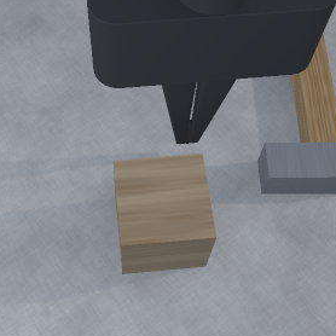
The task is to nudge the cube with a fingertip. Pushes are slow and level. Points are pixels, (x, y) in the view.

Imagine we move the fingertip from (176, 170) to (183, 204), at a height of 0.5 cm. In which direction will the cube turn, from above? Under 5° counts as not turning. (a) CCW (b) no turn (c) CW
c
